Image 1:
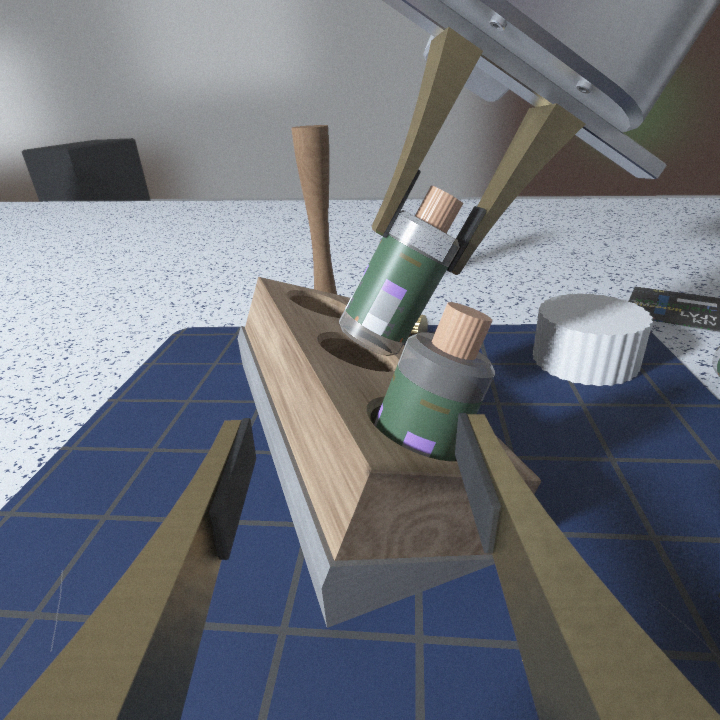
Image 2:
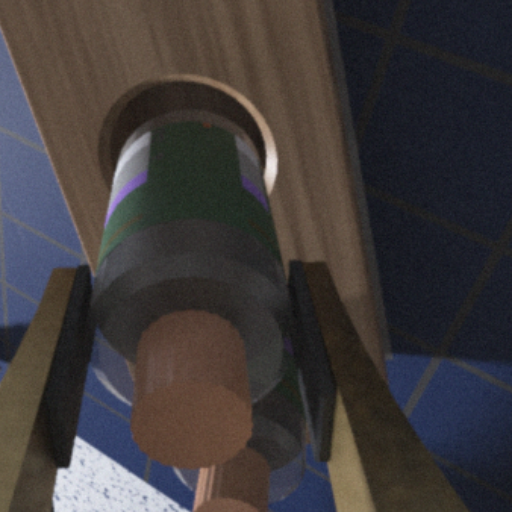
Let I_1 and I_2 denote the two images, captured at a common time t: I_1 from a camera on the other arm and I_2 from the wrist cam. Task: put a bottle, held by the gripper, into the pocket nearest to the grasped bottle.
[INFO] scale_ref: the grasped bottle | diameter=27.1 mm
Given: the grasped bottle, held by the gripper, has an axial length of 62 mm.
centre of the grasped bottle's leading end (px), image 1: (366,340)
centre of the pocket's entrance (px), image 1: (359,350)
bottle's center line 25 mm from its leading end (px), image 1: (397,285)
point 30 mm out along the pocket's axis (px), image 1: (384,280)
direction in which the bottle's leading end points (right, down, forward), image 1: [-0.46, 0.84, 0.29]
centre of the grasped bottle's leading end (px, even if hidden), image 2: (189,172)
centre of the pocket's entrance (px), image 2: (185,160)
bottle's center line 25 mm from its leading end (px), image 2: (190,243)
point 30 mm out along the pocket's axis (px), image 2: (155,243)
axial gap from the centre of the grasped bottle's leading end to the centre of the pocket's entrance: 5.0 mm
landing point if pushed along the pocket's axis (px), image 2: (193,161)
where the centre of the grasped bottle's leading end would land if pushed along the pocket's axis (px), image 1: (362,351)
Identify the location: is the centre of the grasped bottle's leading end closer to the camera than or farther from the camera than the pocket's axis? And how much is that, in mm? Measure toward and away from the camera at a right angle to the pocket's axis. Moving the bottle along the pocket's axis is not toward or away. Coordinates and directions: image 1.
0.4 mm farther
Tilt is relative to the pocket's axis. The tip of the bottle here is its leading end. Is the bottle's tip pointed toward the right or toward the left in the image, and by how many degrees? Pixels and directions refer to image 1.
Toward the left, 9°
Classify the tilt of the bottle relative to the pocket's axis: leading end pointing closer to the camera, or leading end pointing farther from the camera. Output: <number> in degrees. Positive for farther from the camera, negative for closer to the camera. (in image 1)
-3
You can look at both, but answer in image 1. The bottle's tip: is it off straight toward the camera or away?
Toward, by 3°.
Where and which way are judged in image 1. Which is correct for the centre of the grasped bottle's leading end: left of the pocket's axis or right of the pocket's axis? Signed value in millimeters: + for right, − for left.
1.4
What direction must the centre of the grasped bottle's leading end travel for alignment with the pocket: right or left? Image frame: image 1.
left
